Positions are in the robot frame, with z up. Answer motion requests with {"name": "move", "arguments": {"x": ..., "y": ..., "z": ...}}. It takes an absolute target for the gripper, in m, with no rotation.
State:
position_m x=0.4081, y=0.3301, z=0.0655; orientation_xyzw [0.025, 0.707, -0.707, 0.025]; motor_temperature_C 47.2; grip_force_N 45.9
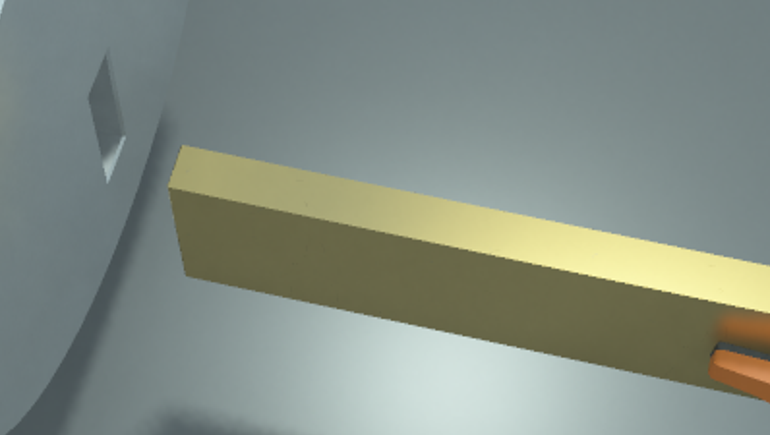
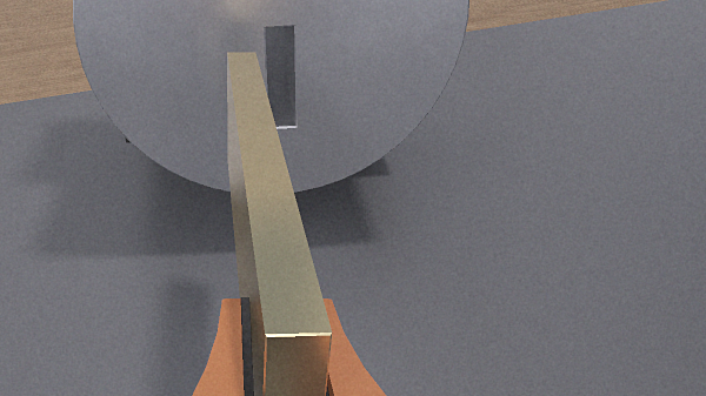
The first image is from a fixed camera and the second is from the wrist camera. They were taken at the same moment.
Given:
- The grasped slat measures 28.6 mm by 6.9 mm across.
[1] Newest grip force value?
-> 45.9 N
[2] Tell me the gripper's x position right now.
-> 0.4081 m
